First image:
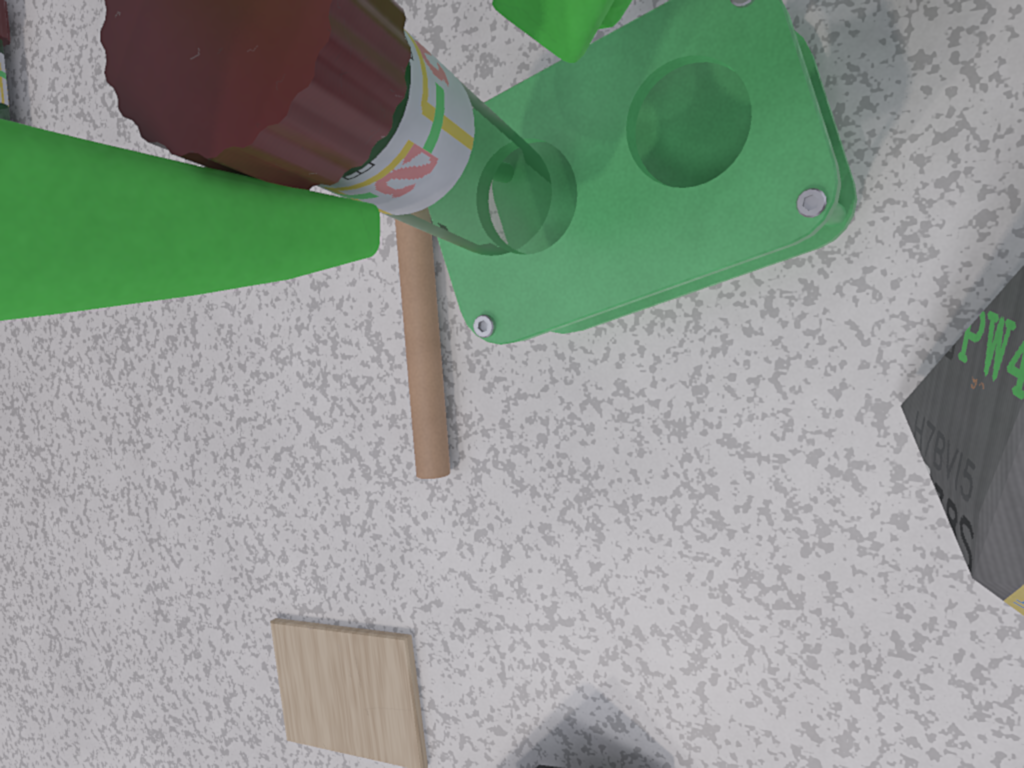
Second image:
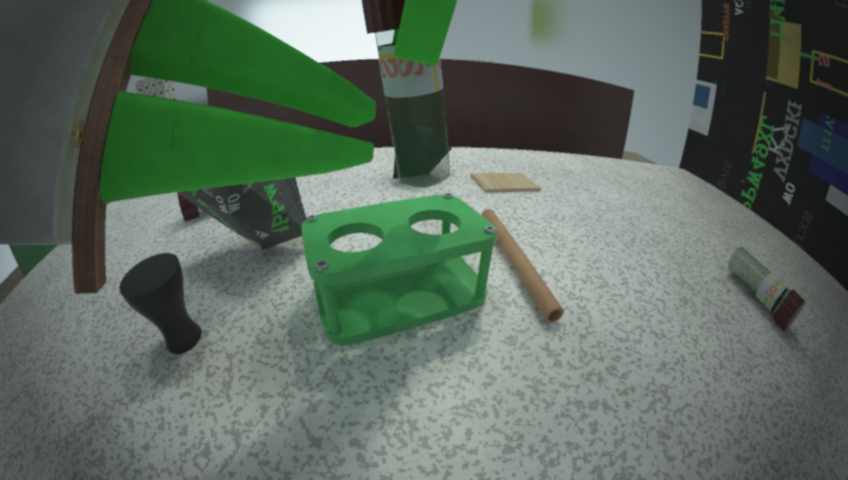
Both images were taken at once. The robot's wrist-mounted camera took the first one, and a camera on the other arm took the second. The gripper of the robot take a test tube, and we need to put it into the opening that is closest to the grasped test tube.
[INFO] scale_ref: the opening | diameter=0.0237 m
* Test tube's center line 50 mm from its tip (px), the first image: x=351, y=103
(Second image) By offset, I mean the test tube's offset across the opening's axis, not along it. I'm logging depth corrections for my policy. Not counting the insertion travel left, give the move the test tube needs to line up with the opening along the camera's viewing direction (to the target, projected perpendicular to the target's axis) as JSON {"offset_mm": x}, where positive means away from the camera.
{"offset_mm": -1.4}
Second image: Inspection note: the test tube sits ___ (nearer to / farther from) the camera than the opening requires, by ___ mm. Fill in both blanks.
Farther from, 1.4 mm
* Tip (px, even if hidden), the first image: x=496, y=197
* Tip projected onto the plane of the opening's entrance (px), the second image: x=423, y=219
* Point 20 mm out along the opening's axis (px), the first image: x=475, y=188
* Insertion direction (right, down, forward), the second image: [-0.02, 0.86, 0.52]
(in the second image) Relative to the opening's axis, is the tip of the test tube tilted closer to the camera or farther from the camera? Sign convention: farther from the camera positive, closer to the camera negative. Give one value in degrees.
9
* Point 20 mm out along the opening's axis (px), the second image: x=436, y=178
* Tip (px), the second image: x=424, y=175
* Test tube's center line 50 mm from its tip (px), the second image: x=409, y=55
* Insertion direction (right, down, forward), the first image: [0.47, -0.13, 0.87]
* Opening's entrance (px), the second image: x=434, y=221
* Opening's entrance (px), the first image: x=525, y=197
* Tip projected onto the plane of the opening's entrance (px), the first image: x=546, y=205
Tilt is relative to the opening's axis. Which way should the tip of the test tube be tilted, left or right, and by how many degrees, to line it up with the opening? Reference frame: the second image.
Left, 7 degrees
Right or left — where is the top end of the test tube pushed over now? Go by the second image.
It is pushed over to the left.
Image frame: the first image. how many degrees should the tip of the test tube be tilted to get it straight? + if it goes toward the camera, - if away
+6°
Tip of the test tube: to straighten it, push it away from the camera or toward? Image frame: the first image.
Toward
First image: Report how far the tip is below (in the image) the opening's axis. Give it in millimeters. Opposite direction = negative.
1.0
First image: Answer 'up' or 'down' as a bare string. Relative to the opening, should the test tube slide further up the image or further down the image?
up
